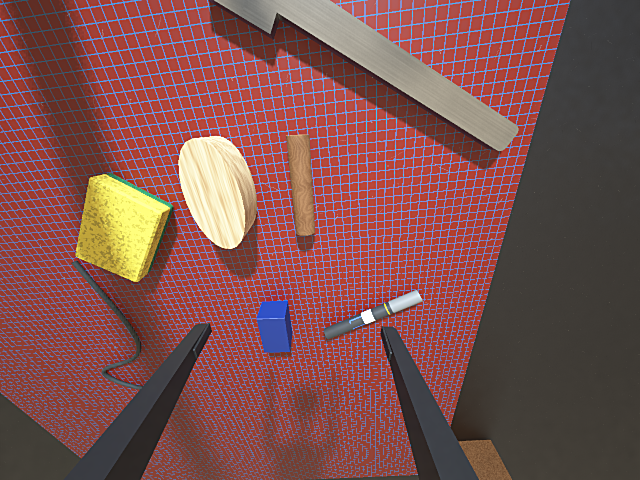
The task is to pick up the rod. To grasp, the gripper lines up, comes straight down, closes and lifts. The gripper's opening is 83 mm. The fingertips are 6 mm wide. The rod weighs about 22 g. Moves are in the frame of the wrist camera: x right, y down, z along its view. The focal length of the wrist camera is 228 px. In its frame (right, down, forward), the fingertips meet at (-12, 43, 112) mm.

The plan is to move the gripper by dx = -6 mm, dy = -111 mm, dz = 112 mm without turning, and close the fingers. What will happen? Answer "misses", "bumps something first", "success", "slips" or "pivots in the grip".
success
